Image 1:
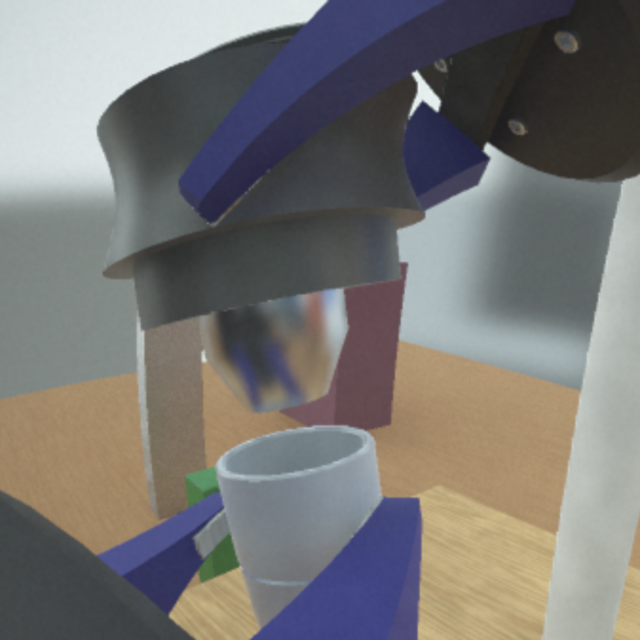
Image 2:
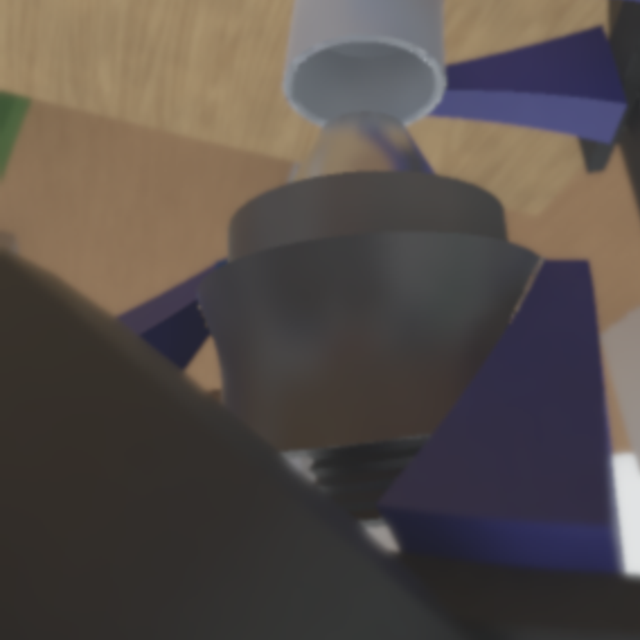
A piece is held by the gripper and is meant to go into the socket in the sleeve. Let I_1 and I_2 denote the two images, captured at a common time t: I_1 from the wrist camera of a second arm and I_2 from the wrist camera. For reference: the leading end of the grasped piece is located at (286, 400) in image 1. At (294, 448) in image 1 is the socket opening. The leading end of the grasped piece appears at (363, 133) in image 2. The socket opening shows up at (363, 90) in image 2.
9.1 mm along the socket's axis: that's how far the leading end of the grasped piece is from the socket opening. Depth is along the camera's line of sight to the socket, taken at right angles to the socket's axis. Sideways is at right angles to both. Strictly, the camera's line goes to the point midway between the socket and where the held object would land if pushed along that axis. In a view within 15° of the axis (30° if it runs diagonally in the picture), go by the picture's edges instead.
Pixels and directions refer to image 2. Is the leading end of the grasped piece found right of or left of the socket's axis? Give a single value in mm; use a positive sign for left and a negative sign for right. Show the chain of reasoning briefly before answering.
Tip at (363, 133), socket at (363, 90)
Gap along the axis ≈ 9.1 mm
Pushed straight in, it lands at (364, 90)
Its miss has a component of 0.2 px right
Scale that way ≈ 5.28 px/mm
Offset = 0.2 / 5.28 = 0.0 mm
Answer: 0.0
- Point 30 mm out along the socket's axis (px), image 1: (276, 283)
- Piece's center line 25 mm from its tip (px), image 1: (265, 261)
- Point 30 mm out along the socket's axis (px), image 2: (364, 246)
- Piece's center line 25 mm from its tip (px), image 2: (370, 272)
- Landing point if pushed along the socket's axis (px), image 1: (293, 448)
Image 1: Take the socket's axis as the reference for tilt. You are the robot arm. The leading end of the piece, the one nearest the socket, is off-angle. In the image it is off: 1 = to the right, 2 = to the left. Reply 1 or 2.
1
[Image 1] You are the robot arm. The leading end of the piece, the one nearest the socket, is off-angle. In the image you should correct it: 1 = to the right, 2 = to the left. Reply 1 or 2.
2
